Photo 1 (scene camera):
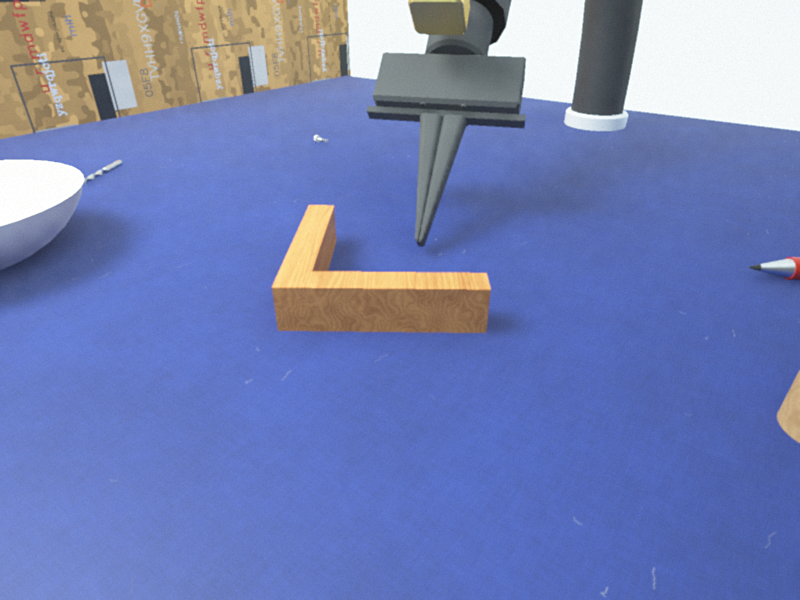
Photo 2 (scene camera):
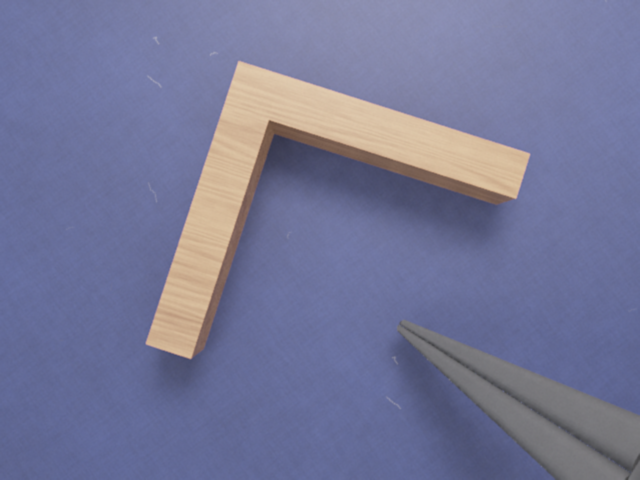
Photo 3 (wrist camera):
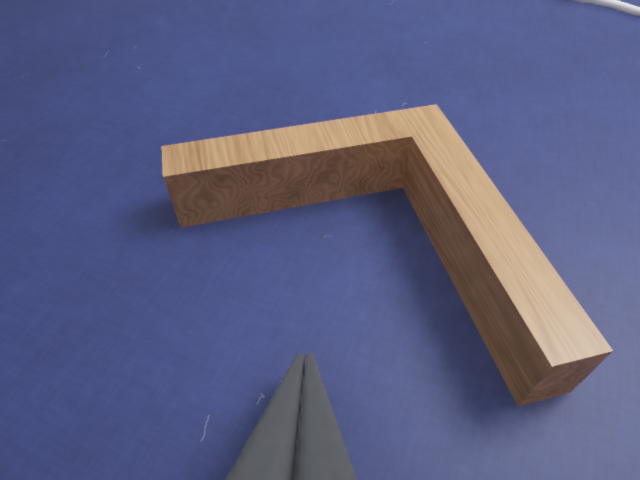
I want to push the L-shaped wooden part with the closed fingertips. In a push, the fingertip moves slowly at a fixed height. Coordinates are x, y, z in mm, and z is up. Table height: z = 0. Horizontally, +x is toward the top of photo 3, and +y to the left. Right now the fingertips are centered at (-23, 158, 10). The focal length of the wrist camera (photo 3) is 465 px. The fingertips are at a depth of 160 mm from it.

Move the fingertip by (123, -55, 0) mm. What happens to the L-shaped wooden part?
It slides along with almost no turn.
